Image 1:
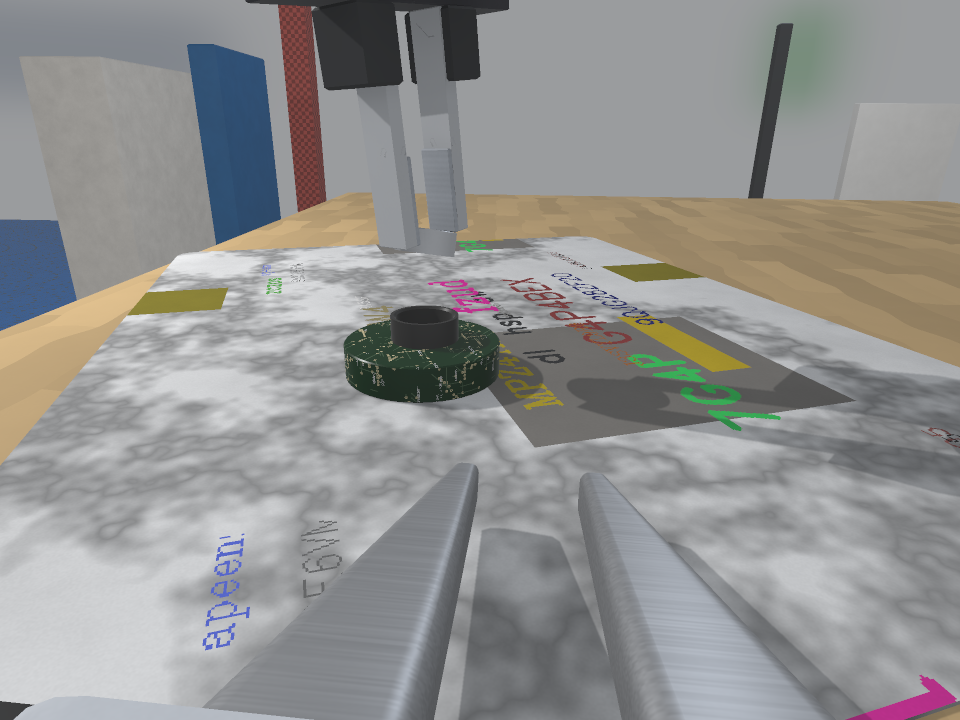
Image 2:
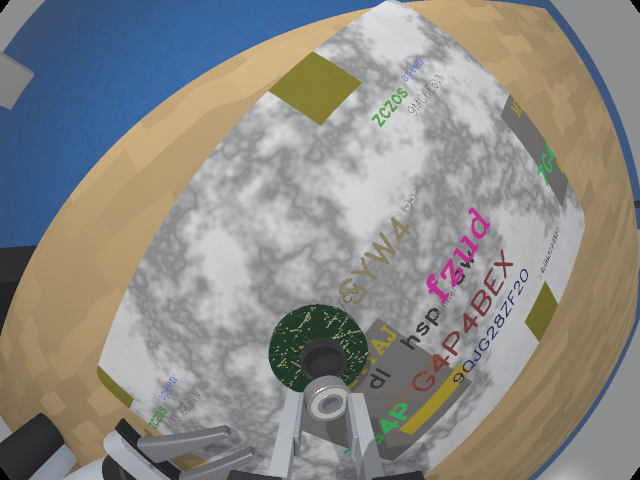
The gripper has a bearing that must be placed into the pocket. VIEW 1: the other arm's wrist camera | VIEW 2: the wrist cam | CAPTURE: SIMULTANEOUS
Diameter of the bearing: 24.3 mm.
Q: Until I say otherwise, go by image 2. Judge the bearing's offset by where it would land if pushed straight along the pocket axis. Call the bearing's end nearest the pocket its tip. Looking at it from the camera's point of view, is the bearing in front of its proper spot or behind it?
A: behind
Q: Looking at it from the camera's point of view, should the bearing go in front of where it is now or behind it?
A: front
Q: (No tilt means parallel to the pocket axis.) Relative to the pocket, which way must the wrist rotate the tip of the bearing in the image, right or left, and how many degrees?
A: Right, 12 degrees
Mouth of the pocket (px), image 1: (424, 314)
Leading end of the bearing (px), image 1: (424, 253)
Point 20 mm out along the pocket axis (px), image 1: (423, 268)
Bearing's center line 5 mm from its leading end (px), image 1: (425, 240)
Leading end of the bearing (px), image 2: (324, 394)
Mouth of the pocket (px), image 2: (324, 364)
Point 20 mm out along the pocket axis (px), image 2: (327, 382)
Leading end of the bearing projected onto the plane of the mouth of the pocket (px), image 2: (319, 368)
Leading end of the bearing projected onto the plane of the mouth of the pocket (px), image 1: (426, 317)
